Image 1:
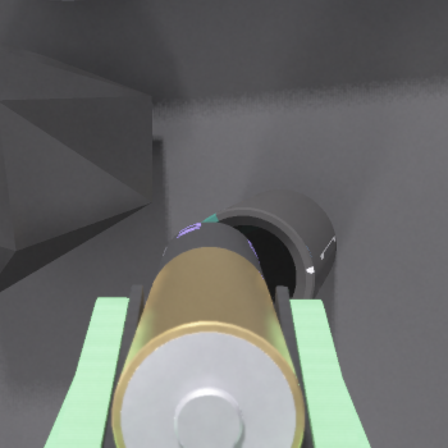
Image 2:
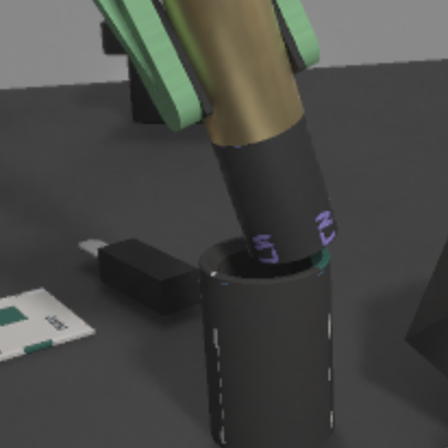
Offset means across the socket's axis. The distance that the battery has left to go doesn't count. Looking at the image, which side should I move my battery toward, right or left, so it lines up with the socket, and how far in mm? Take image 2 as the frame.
Left, 6 mm
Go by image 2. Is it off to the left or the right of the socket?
right
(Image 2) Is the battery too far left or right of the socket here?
right
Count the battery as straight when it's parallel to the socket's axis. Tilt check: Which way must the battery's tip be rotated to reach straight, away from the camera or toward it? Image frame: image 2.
The tip must be rotated 7° toward the camera.
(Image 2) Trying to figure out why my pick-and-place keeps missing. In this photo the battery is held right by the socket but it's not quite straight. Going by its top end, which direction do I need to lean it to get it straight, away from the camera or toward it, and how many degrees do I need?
Away from the camera, 7°
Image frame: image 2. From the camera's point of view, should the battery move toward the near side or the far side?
Toward the near side.
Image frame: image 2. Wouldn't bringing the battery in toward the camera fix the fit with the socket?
Yes
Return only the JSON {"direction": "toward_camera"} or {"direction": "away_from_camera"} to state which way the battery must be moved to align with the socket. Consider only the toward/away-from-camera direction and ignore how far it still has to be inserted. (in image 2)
{"direction": "toward_camera"}
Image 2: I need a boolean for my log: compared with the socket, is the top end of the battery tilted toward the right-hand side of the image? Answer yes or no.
no
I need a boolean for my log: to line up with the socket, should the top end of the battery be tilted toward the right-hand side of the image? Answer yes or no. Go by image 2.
yes
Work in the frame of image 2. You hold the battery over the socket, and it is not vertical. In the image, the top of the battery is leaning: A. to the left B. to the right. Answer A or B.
A
